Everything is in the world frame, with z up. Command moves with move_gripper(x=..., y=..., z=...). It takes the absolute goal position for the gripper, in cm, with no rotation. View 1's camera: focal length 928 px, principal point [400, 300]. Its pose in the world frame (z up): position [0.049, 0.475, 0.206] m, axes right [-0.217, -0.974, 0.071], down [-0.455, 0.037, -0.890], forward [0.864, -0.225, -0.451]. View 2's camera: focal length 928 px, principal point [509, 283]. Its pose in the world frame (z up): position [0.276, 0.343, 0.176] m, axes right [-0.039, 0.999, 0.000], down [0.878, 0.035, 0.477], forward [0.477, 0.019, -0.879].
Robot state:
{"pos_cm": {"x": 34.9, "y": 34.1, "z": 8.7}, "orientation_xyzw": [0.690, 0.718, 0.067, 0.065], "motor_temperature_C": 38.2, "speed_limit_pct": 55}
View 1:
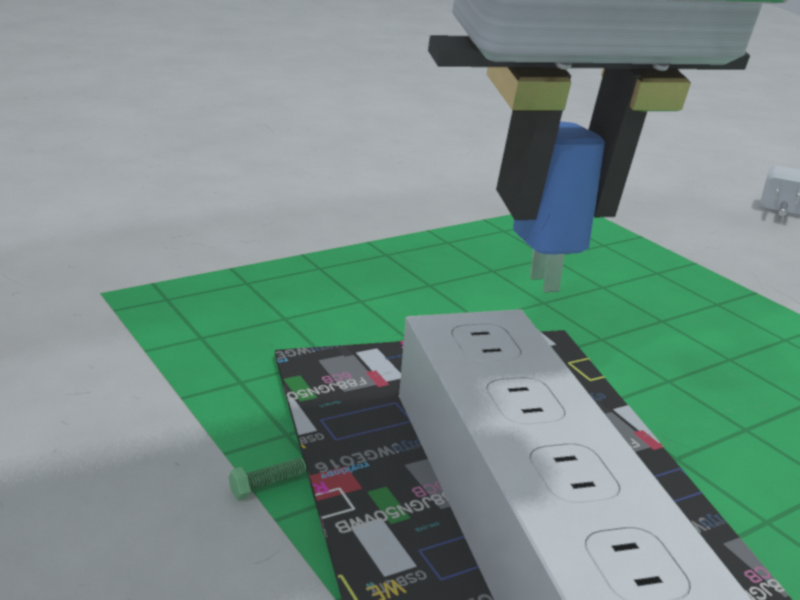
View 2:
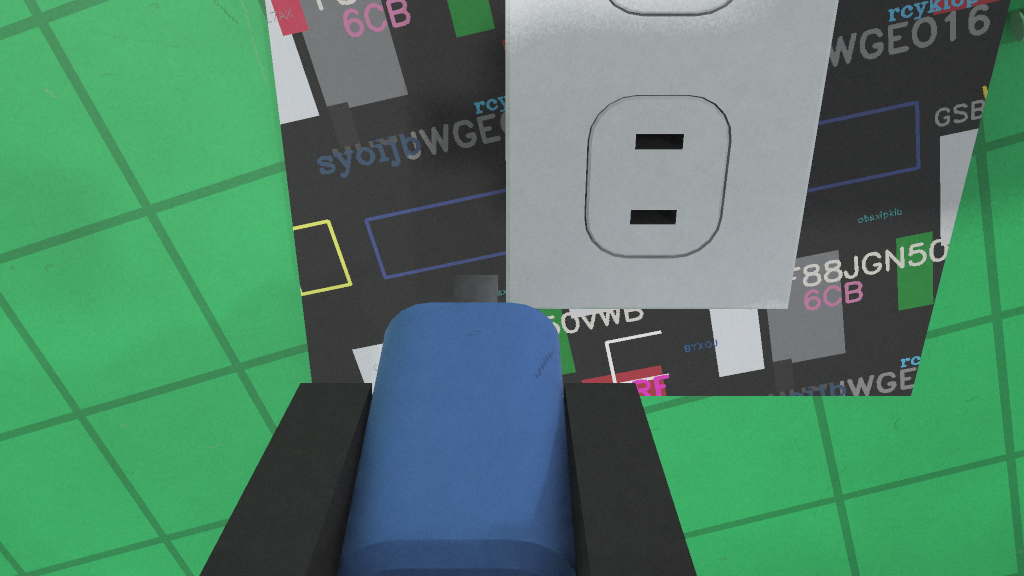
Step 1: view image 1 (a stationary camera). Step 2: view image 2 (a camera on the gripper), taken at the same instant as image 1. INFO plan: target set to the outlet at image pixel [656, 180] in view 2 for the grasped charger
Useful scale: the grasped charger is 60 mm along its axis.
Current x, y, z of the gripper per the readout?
{"x": 34.9, "y": 34.1, "z": 8.7}
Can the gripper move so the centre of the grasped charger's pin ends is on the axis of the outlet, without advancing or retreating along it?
move_gripper(x=33.2, y=36.8, z=8.7)
